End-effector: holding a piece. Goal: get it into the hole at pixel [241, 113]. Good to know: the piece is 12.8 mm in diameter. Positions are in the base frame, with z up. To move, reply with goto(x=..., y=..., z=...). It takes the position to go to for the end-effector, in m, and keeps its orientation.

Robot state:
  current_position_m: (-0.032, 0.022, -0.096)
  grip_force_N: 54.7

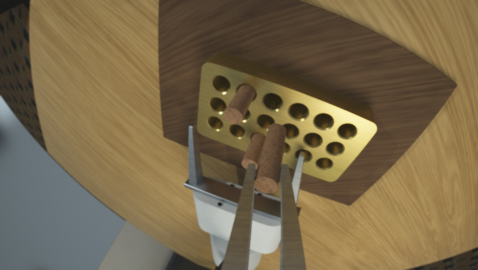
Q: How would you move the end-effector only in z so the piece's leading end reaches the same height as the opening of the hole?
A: goto(x=-0.032, y=0.022, z=-0.116)
